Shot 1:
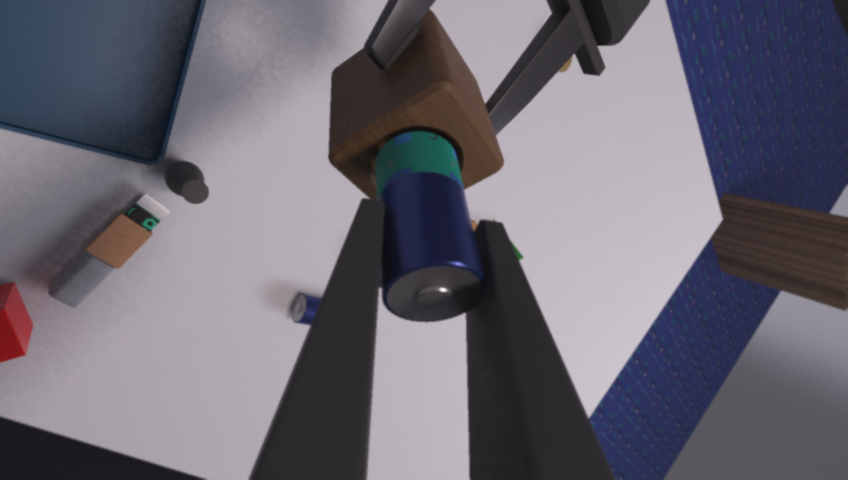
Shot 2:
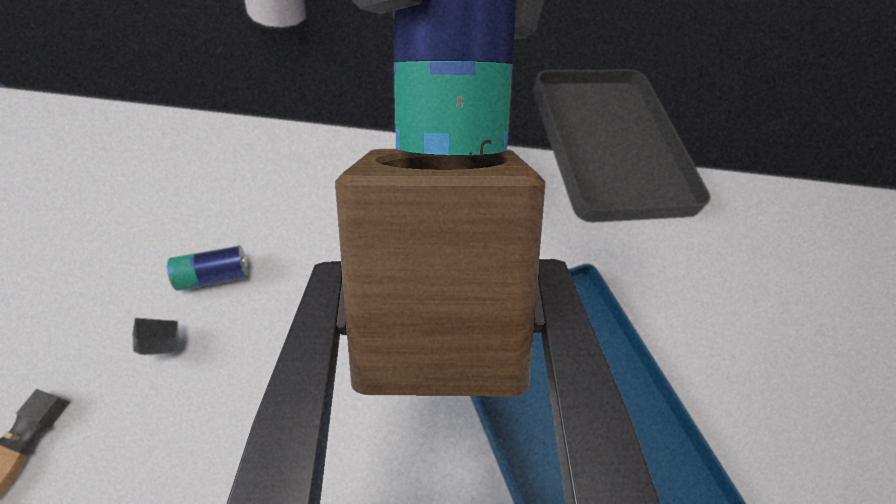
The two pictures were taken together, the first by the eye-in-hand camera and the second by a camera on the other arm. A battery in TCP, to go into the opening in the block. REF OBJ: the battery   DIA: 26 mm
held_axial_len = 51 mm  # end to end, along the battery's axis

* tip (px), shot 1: (416, 164)
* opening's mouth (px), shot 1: (415, 165)
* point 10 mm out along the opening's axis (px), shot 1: (419, 186)
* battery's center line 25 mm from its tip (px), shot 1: (424, 222)
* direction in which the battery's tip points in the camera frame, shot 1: [-0.11, -0.75, 0.65]
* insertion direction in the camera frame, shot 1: [-0.11, -0.76, 0.64]
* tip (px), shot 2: (451, 149)
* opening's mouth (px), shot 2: (441, 158)
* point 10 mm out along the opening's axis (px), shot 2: (441, 115)
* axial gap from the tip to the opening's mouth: 0.24 cm
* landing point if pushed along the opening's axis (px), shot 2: (451, 159)
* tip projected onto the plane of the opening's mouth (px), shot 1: (415, 159)
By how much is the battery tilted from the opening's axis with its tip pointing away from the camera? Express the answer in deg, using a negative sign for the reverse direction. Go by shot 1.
0.7
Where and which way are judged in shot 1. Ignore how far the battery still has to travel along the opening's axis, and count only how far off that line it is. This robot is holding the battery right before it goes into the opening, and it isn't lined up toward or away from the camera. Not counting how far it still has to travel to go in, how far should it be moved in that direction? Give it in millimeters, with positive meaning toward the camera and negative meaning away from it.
-2.5 mm
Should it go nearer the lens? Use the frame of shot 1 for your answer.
No
